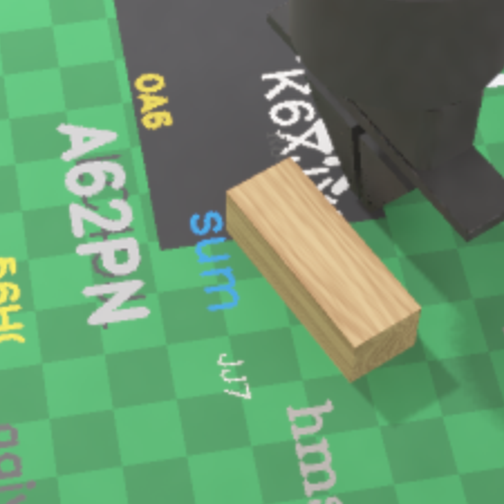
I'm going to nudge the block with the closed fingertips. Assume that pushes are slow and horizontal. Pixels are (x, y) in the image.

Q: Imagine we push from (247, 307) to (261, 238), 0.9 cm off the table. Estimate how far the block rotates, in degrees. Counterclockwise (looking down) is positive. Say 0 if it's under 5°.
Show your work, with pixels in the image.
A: In the image, it goes mostly up.
The center of mass is at (319, 267). Projected to the push's height, it's at (319, 272).
The push's line passes left of the center of mass.
Pushing up, left of the center of mass, turns it clockwise.
Answer: -15
